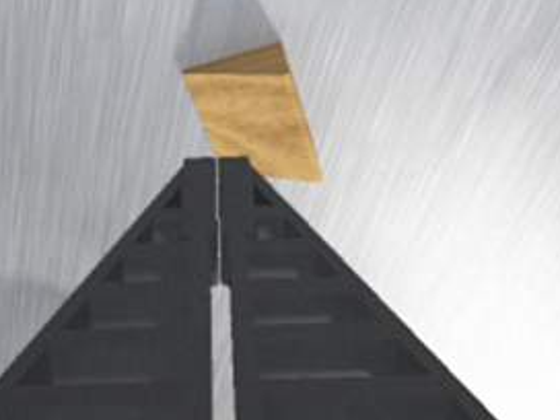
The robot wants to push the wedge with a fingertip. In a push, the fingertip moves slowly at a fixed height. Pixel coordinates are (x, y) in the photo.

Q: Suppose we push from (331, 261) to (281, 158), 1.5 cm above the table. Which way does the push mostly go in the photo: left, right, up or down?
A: up

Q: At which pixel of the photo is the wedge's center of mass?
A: (264, 116)

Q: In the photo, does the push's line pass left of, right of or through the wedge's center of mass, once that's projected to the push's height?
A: Through it

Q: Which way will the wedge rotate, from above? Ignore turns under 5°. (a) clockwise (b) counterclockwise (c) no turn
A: c
